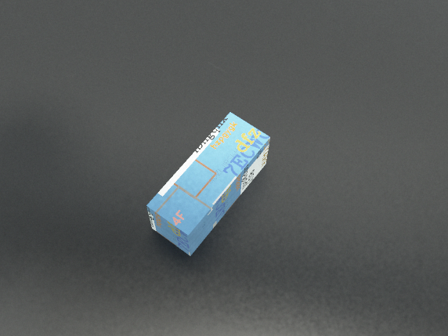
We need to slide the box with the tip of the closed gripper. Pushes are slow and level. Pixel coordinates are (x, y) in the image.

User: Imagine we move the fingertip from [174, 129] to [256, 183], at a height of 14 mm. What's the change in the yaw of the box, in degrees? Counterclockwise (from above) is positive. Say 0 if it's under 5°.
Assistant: -63
